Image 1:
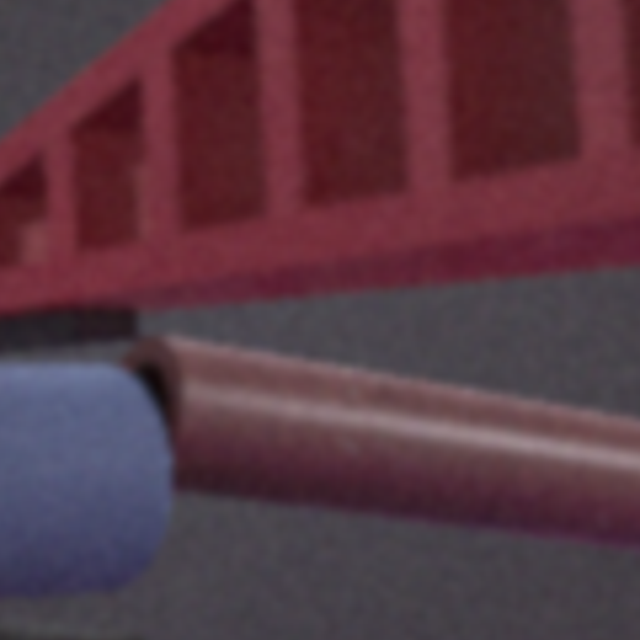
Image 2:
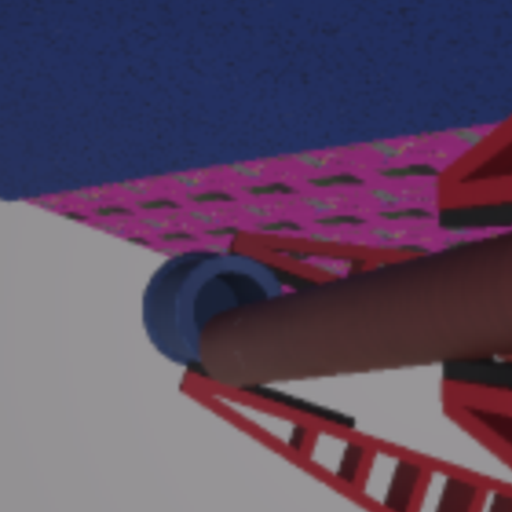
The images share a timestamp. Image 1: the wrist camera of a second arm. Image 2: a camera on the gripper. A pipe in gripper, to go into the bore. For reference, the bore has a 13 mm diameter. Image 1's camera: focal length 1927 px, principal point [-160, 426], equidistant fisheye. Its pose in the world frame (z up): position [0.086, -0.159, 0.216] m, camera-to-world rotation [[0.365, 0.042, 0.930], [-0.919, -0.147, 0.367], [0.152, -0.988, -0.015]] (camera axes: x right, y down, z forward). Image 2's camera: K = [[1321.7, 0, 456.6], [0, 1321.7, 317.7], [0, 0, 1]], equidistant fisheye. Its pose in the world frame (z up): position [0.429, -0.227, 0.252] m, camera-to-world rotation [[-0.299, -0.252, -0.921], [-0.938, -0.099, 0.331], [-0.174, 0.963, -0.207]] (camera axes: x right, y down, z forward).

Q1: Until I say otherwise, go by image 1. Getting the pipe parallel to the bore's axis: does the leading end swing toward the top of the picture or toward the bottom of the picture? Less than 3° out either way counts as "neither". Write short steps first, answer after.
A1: Leading end at [142, 410]
50 mm back along its center line: [579, 477]
If it were straight, that would be at [548, 406]
The difference has a component of 71.8 px toward the bottom of the picture
At about 10.25 px/mm, that's 71.8 / 10.25 = 7.0 mm
Its rear end leans asin(7.0 / 50) = 8° that way, so its leading end points toward the top of the picture
=> down
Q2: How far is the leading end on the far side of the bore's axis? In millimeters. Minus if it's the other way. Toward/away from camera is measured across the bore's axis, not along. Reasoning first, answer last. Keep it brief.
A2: Leading end at [142, 410], bore at [107, 478]
Gap along the axis ≈ 2.3 mm
Pushed straight in, it lands at [120, 411]
Its miss has a component of 15.0 px nearer to the camera
Scale that way ≈ 6.87 px/mm
Offset = 15.0 / 6.87 = 2.2 mm
=> -2.2
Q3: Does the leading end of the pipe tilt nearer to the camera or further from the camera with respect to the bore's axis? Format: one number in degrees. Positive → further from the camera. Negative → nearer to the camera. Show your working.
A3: Leading end at [142, 410]
50 mm back along its center line: [579, 477]
If it were straight, that would be at [548, 406]
The difference has a component of 34.2 px nearer to the camera
At about 7.47 px/mm, that's 34.2 / 7.47 = 4.6 mm
Its rear end leans asin(4.6 / 50) = 5° that way, so its leading end points further from the camera
=> 5
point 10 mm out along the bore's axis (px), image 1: [202, 474]
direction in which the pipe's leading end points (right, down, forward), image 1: [-0.92, -0.12, -0.36]
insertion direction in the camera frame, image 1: [-0.89, 0.01, -0.45]
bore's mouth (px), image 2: [232, 310]
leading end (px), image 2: [235, 347]
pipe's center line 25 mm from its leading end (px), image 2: [293, 336]
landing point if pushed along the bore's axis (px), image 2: [232, 347]
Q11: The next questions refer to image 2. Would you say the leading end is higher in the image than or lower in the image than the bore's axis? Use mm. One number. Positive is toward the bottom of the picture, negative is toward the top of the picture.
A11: 6.0
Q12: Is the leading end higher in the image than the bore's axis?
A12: no
